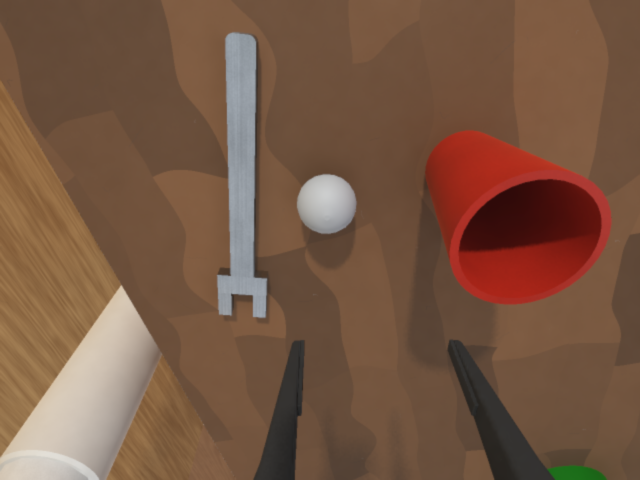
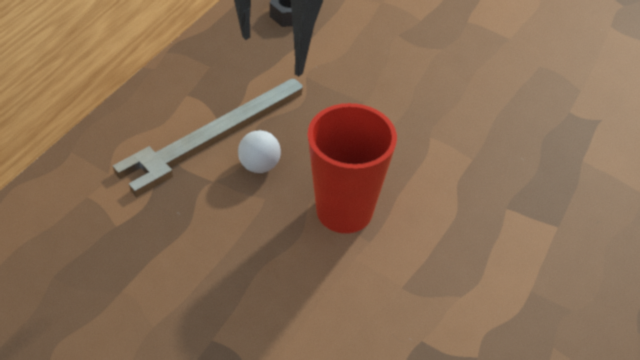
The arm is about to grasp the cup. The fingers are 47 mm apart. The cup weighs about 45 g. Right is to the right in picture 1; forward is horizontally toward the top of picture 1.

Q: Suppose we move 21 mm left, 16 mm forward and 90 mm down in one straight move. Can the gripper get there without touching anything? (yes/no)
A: yes

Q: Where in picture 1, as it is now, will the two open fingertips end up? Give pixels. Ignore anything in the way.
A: (267, 188) and (361, 188)

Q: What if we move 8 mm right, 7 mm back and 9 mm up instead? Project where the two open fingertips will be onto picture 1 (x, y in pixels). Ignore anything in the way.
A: (328, 381) and (476, 381)

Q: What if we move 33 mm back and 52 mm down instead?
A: (309, 316) and (407, 316)

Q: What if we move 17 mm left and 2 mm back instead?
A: (251, 348) and (394, 348)

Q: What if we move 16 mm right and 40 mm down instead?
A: (345, 274) and (459, 274)
